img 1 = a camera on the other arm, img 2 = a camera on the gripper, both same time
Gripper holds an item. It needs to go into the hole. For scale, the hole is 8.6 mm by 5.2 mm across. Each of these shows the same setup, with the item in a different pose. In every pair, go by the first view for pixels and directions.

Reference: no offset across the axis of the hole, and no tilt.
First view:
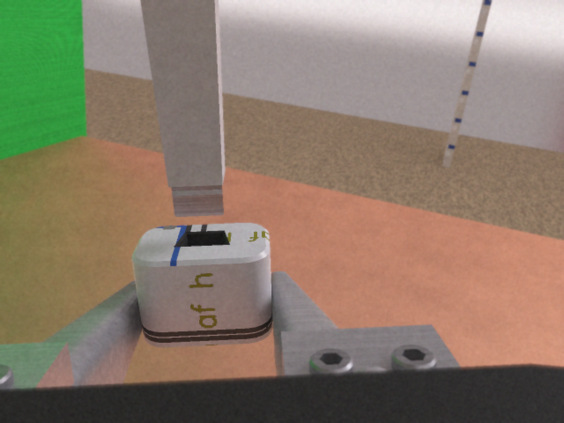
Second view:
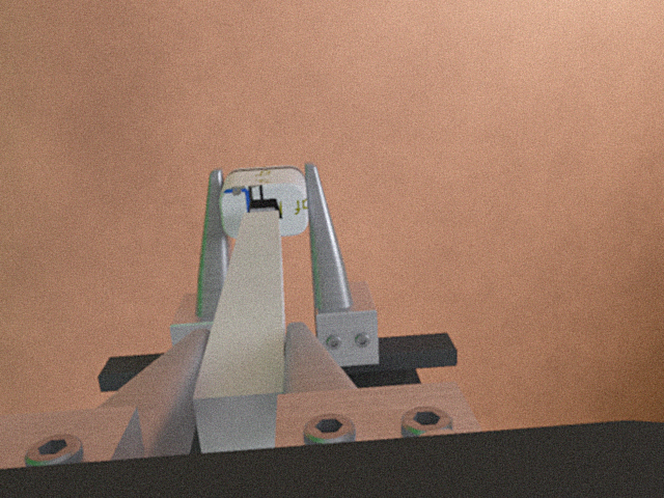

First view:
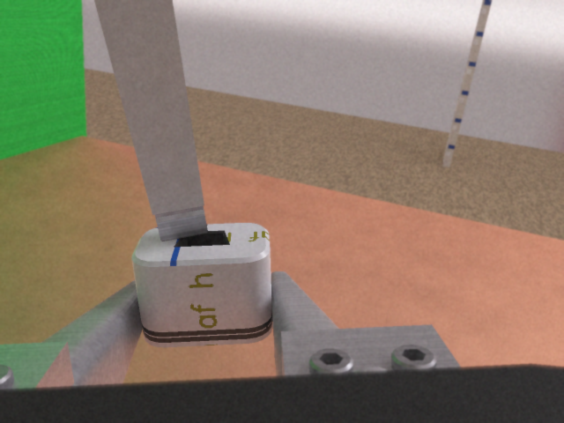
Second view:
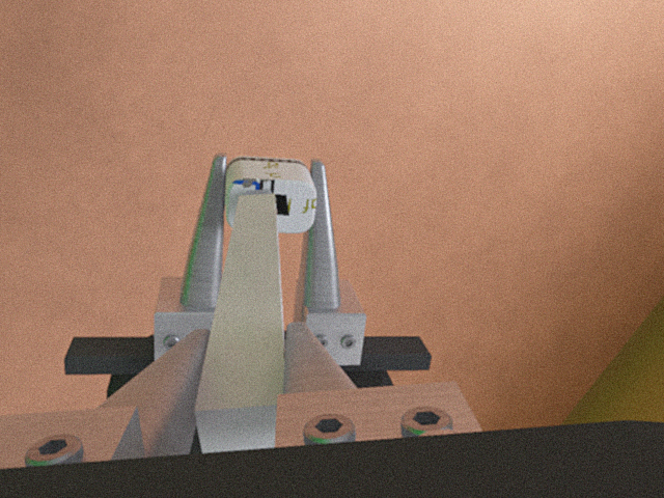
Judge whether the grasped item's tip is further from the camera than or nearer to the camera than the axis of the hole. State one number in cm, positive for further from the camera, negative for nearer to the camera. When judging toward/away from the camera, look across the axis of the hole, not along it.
+0.23
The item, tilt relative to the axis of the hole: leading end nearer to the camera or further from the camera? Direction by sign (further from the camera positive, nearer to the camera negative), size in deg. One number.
+0.8
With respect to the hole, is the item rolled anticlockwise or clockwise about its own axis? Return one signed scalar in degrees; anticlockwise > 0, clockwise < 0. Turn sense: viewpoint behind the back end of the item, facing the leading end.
+9.1
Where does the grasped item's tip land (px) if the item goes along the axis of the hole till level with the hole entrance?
[184, 234]
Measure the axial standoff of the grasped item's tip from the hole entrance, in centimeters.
0.05 cm

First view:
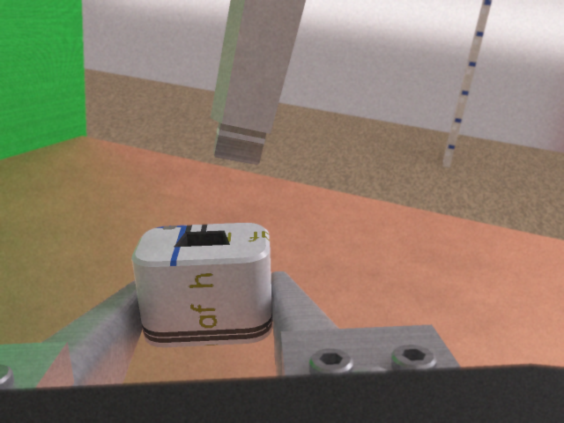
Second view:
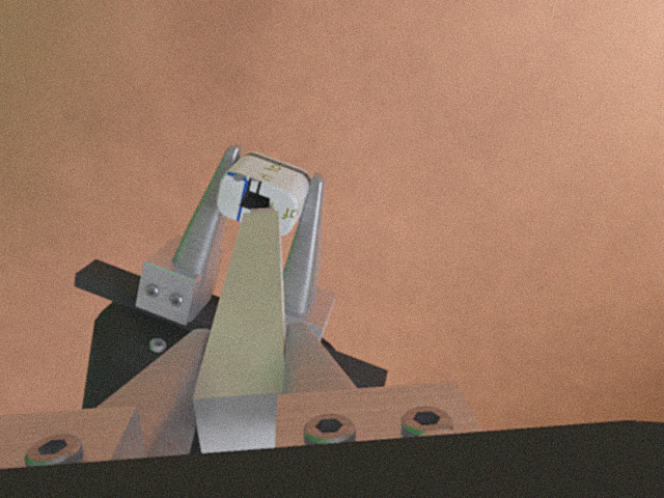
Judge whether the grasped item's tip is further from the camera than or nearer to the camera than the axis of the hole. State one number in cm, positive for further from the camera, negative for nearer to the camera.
+0.38
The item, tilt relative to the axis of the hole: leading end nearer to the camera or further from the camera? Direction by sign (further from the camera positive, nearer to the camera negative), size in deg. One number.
-8.3
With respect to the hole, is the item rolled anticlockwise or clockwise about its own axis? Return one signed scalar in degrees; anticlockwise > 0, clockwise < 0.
+18.6
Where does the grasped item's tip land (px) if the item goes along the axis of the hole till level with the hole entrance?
[236, 226]
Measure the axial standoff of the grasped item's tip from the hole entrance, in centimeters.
1.26 cm
